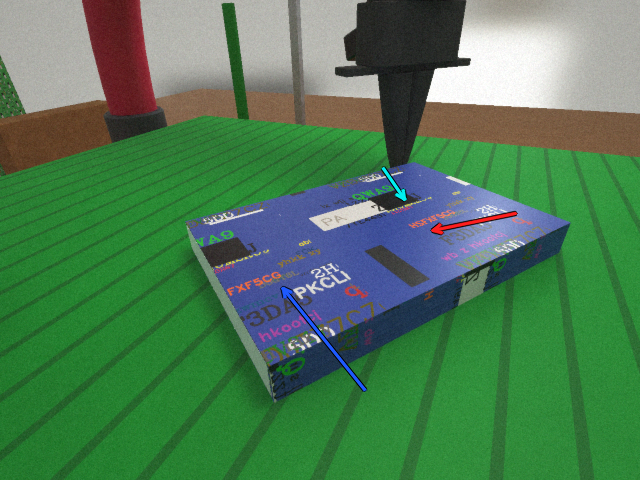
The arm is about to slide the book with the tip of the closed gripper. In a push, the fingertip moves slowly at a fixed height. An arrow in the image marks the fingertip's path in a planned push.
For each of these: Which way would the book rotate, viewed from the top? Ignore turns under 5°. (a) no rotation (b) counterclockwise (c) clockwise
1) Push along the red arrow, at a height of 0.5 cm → a
